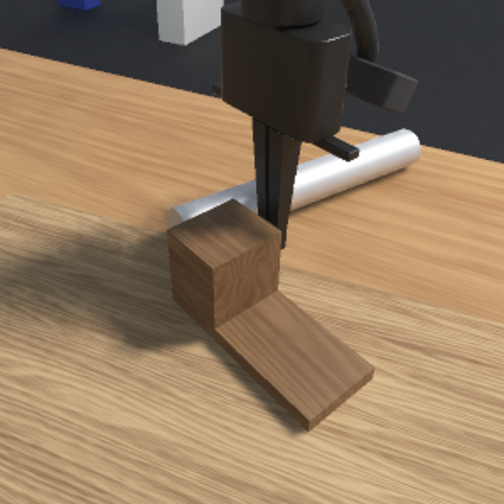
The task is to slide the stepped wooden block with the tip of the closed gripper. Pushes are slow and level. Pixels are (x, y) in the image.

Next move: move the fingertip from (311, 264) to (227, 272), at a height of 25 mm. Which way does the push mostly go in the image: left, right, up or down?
left

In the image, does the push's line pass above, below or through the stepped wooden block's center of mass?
Above it

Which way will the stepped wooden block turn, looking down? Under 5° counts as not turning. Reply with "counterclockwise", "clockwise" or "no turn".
counterclockwise
